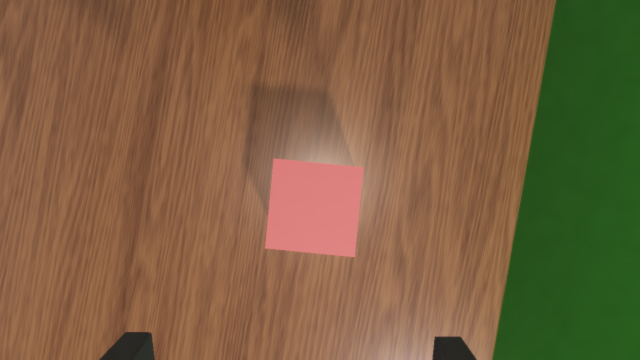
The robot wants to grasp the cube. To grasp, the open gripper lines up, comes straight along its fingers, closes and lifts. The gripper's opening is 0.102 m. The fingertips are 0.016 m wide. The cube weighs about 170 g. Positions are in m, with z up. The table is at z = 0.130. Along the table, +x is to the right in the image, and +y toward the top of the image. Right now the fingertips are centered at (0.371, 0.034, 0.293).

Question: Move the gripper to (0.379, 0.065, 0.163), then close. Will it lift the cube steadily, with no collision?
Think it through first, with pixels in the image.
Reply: Open fingertips: (246, 224) and (391, 226)
Their height above the table: 0.033 m
Way in: clear.
The fingers overlap it by 0.028 m from their tips.
Width at the pads: 0.058 m
Once gripped, the pads press on it head-on.
Weight: about 170 g
Center of mass: (315, 204)
The pads can hold that.
Answer: Yes
